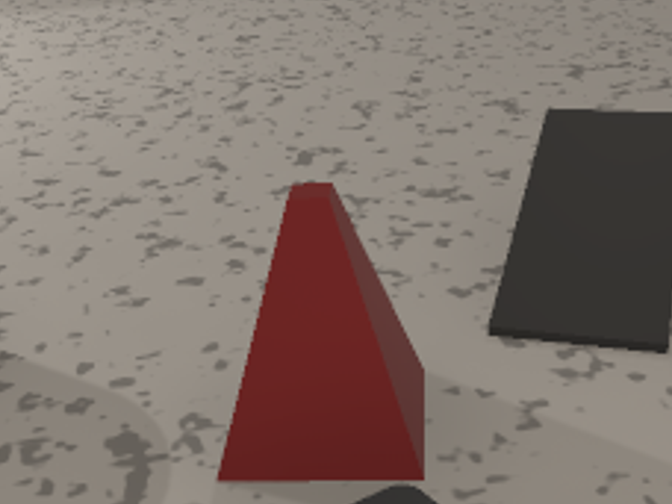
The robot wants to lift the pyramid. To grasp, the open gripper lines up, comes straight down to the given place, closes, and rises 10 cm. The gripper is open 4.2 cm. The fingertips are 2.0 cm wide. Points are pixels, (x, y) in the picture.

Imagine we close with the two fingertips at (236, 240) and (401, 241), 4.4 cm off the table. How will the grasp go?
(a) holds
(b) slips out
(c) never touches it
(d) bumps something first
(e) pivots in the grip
a
